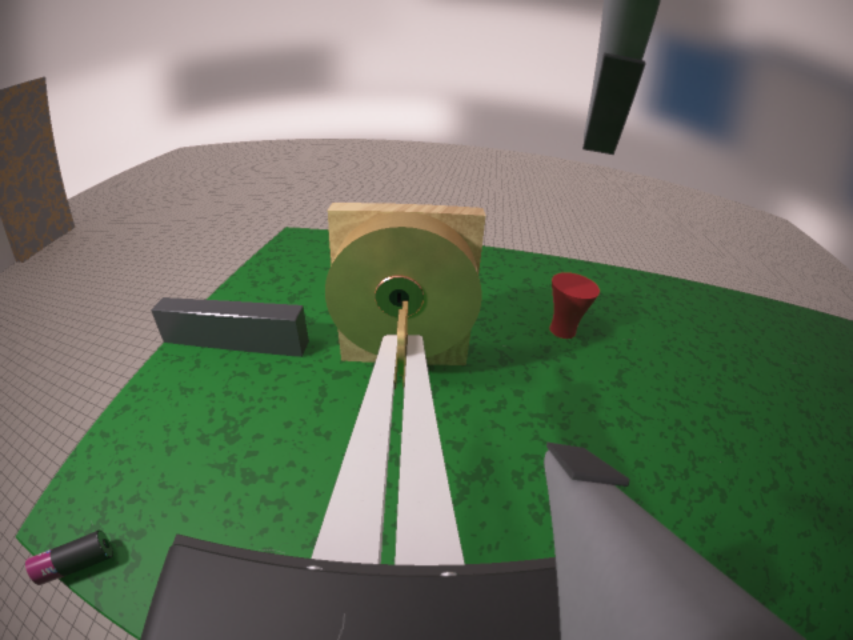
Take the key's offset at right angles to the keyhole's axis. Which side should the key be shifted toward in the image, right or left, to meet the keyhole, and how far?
Left, 4.3 mm
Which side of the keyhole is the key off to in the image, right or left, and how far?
Right, 4.3 mm
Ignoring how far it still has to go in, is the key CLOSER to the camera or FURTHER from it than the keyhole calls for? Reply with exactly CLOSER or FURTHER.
CLOSER
